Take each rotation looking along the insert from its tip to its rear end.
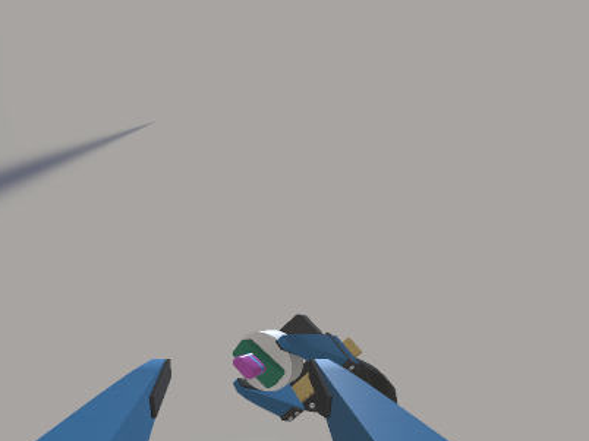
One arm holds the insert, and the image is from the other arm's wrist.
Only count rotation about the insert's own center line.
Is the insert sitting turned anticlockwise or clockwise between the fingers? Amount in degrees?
anticlockwise, 6.8°
